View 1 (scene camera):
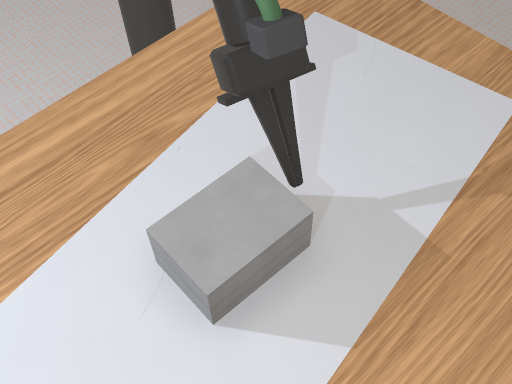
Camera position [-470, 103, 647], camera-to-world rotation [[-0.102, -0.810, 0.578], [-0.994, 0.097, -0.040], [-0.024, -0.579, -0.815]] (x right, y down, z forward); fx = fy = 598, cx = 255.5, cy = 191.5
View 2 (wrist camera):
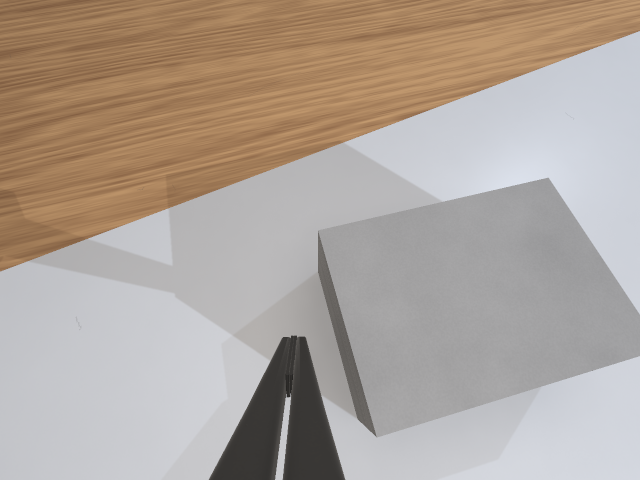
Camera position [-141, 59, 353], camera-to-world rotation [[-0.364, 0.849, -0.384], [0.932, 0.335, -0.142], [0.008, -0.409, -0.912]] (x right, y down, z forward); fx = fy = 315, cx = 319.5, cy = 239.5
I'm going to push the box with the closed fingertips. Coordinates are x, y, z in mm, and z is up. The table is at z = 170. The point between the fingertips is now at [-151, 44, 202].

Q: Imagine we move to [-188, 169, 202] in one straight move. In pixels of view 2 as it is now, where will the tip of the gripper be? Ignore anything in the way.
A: [586, 370]

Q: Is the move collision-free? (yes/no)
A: no

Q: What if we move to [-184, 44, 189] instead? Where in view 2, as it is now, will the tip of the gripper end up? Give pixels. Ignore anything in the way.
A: [320, 287]

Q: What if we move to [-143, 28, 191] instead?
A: [260, 351]
